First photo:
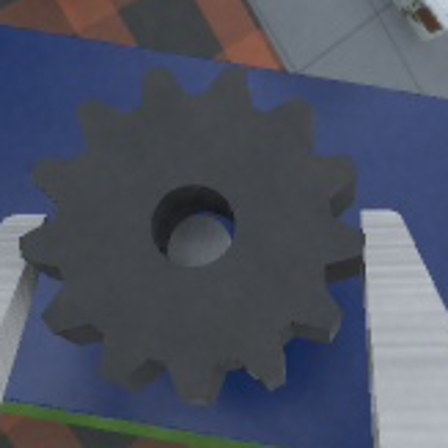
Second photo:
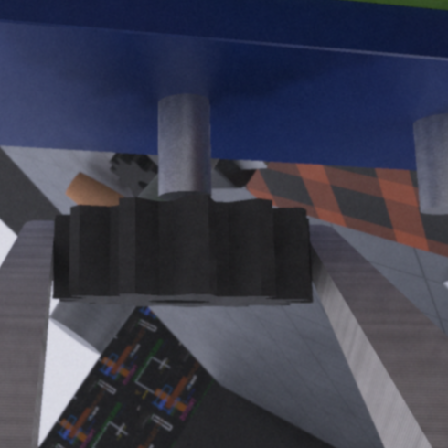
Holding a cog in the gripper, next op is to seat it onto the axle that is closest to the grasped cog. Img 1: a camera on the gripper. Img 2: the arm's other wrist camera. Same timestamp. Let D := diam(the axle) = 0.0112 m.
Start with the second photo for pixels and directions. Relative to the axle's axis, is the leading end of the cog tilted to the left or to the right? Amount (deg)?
0 deg
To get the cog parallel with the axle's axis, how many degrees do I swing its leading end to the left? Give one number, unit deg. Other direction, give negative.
0
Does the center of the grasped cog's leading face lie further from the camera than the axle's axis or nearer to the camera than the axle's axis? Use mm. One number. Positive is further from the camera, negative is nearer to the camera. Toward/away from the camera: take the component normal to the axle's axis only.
-1.9
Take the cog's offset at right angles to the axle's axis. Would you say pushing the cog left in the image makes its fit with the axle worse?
Yes
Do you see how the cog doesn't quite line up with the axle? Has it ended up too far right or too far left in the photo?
It's ended up too far left.
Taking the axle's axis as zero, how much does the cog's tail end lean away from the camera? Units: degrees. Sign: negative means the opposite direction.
0
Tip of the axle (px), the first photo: (199, 247)
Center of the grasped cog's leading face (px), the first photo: (205, 249)
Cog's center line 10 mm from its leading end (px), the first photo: (198, 235)
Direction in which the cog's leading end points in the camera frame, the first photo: [-0.01, 0.18, 0.98]
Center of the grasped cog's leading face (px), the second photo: (178, 220)
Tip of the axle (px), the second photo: (185, 196)
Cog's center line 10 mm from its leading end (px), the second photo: (178, 267)
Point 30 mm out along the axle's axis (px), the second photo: (187, 338)
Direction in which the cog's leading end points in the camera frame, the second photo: [0.02, -0.98, 0.18]
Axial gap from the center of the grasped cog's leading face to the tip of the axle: 5.5 mm
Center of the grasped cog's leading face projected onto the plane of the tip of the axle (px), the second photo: (177, 194)
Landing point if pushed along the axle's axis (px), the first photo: (209, 256)
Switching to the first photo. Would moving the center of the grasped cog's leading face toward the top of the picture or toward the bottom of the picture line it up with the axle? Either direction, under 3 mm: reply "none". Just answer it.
none
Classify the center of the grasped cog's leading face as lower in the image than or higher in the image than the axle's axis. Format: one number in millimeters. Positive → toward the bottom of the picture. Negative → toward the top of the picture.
+1.6
